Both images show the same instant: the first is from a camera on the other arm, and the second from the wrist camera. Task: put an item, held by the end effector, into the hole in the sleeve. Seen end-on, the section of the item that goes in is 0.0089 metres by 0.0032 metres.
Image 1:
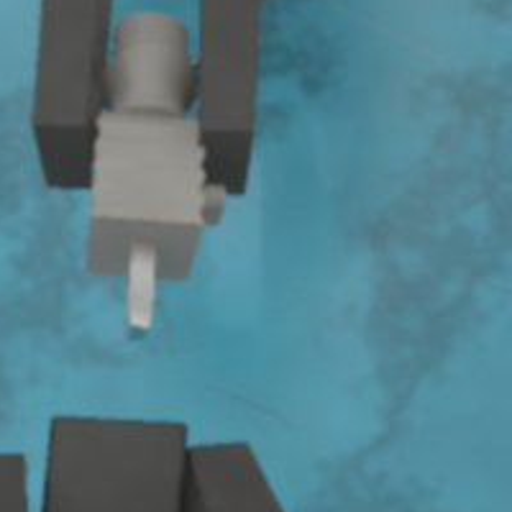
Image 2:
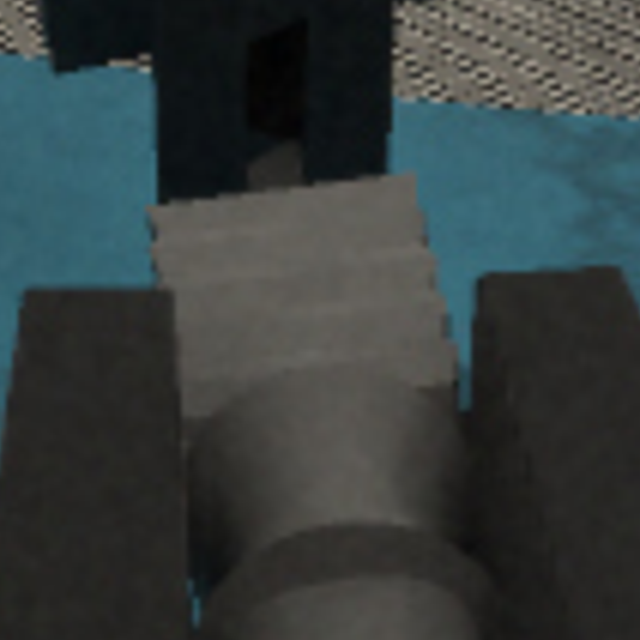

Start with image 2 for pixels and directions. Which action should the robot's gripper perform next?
Swing the item's tail end 4° closer to the camera, pivoting on its tip. Turn it 6° clockwise, as seen from its tail end. Shift the item 0.9 mm right and 1.1 mm farther from the camera. Then slide it straight in.
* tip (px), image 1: (137, 333)
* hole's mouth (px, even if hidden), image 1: (122, 438)
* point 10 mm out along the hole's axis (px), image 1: (128, 364)
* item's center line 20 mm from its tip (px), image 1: (143, 202)
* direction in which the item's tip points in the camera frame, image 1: [-0.06, 0.80, -0.59]
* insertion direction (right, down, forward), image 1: [-0.08, 0.84, -0.54]
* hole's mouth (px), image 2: (275, 85)
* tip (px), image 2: (275, 184)
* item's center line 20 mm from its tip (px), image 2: (308, 396)
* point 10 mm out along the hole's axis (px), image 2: (286, 162)
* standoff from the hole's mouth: 14.0 mm
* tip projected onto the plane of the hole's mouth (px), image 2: (260, 73)
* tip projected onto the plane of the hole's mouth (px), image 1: (130, 437)
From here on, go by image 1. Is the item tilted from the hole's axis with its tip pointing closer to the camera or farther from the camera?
closer
